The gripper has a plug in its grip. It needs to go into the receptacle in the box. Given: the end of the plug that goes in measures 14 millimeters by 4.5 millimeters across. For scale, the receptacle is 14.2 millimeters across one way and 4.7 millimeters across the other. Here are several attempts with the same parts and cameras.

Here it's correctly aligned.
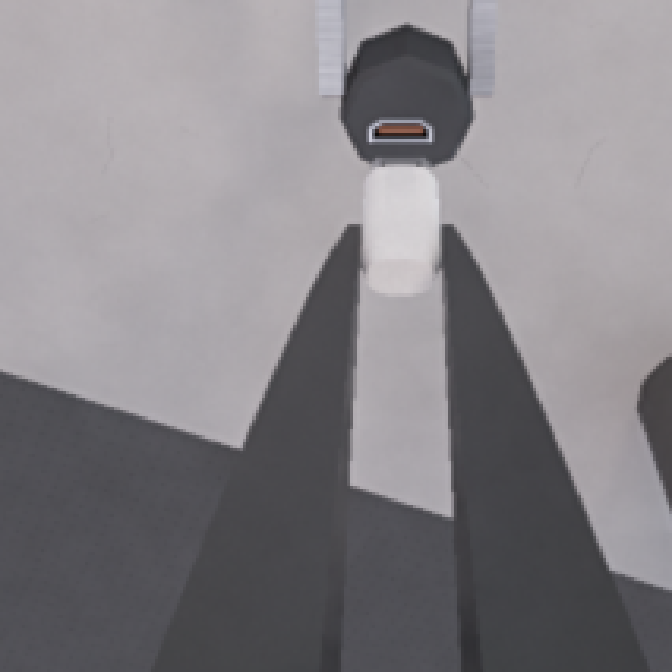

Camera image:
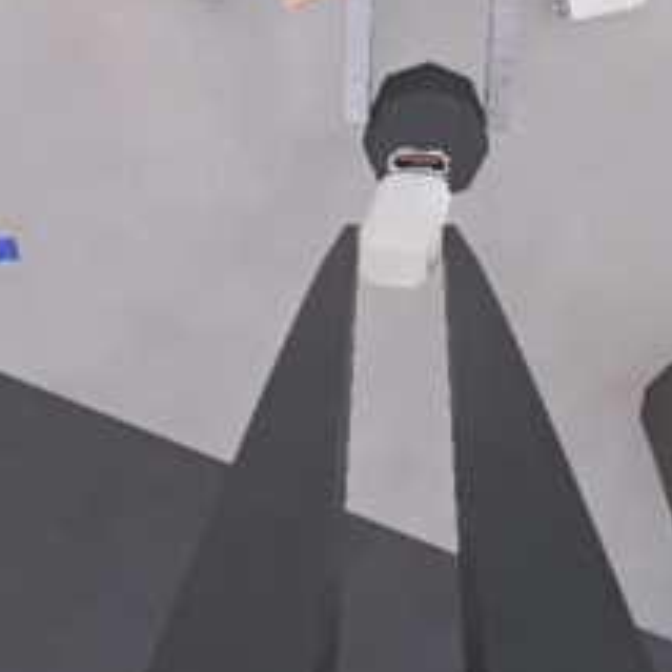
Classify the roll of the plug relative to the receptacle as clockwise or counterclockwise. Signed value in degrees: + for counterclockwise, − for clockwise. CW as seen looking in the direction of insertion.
2
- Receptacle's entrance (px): (419, 161)
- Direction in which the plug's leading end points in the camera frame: [0.13, -0.33, 0.94]
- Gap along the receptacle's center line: 28.0 mm

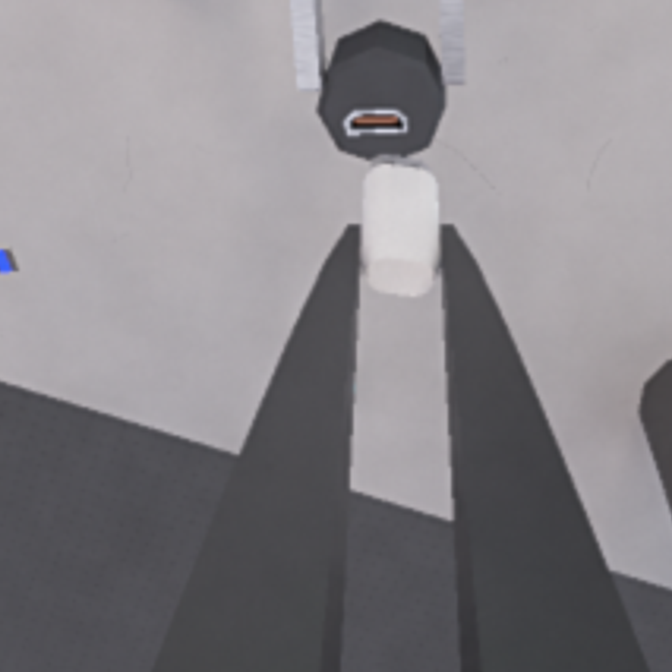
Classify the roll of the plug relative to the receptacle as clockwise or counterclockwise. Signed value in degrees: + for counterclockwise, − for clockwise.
-12
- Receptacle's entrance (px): (375, 121)
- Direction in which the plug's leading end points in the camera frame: [0.00, -0.45, 0.89]
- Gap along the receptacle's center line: 25.6 mm

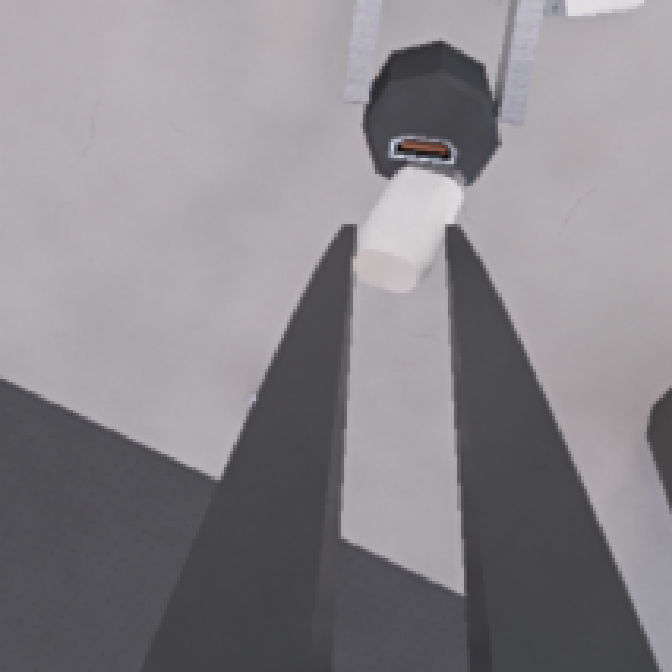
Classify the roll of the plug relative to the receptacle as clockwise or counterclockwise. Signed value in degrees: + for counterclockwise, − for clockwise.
0
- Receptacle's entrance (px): (423, 149)
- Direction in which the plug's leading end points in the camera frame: [0.26, -0.38, 0.89]
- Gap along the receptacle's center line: 8.5 mm

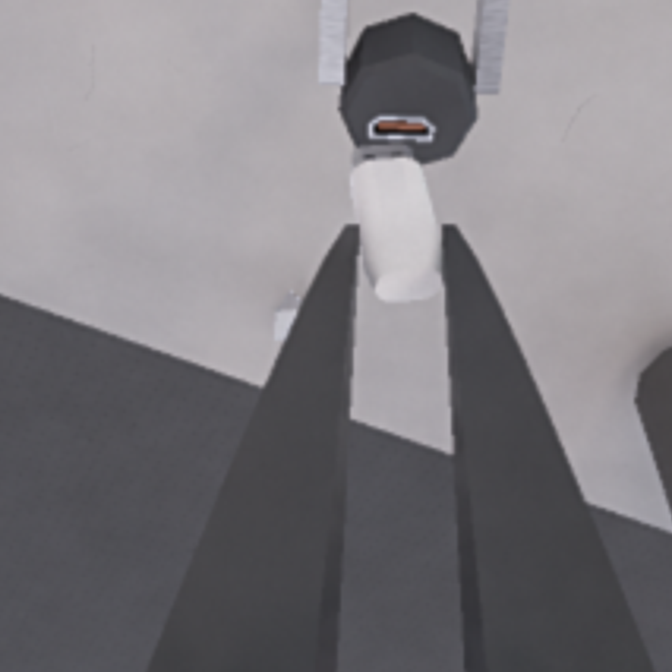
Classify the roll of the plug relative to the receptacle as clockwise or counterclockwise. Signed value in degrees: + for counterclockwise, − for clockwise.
4
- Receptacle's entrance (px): (401, 128)
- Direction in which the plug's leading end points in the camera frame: [-0.14, -0.56, 0.81]
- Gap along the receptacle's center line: 12.0 mm

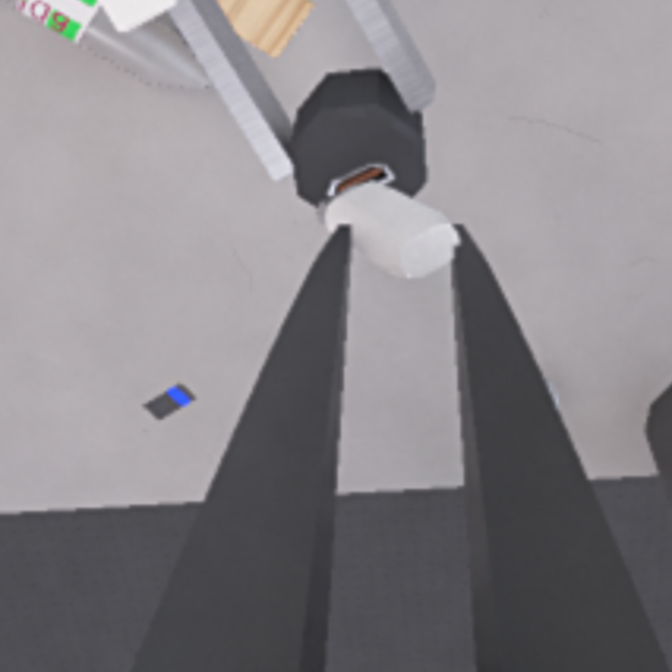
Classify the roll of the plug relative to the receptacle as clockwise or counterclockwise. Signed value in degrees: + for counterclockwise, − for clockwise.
-14
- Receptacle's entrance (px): (359, 182)
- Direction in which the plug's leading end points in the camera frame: [-0.45, -0.14, 0.88]
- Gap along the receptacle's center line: 5.0 mm

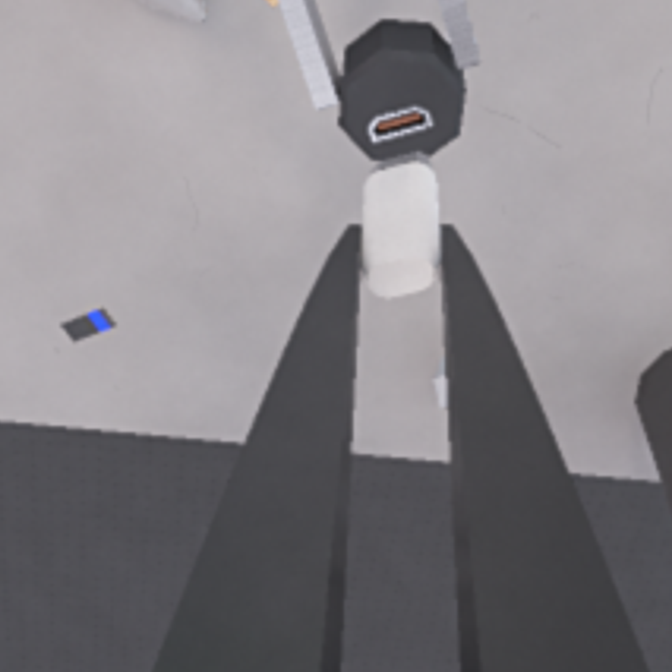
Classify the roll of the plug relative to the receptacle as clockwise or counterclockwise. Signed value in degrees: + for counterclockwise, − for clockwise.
0
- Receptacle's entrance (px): (399, 123)
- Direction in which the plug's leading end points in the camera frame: [0.00, -0.45, 0.89]
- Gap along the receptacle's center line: 20.9 mm

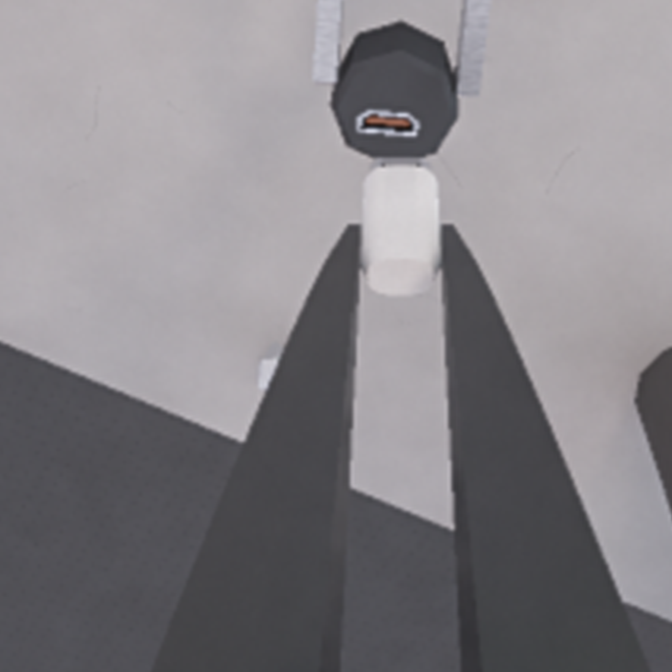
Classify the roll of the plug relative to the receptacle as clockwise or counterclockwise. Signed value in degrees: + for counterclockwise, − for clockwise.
5
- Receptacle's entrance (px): (387, 123)
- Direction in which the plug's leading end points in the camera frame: [0.00, -0.45, 0.89]
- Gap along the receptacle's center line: 27.1 mm
